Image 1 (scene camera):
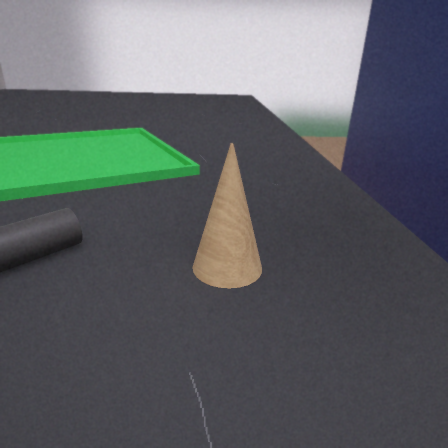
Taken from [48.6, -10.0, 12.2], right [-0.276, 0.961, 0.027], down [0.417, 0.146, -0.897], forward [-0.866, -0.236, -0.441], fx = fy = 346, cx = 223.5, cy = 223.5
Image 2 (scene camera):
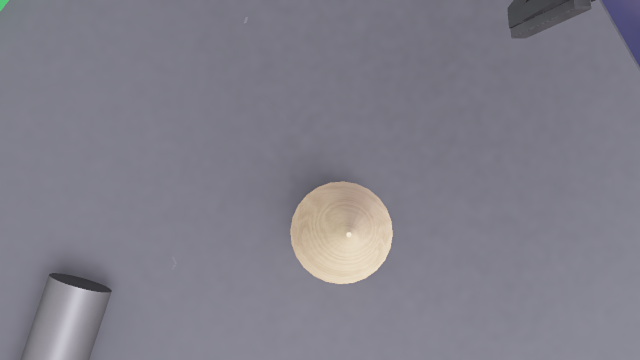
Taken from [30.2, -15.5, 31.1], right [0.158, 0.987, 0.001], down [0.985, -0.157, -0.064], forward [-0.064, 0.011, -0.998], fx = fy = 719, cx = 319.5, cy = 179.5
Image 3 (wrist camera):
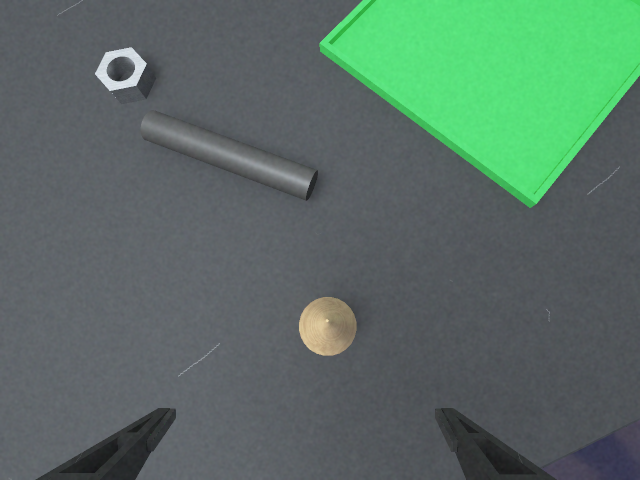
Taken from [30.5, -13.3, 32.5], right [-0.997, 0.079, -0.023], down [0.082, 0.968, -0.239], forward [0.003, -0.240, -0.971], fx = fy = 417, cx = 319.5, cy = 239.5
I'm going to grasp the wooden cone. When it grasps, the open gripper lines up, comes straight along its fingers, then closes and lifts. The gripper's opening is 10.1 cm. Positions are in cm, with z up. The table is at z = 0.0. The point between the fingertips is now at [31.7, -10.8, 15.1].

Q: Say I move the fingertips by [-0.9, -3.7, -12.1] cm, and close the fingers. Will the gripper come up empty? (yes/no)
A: no

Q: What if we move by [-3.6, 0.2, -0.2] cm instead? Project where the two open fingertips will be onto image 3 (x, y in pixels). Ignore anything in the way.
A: [267, 409] and [524, 408]

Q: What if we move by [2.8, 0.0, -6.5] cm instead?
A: [168, 397] and [353, 397]

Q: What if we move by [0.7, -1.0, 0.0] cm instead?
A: [159, 387] and [414, 386]

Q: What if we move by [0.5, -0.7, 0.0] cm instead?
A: [163, 394] and [418, 393]
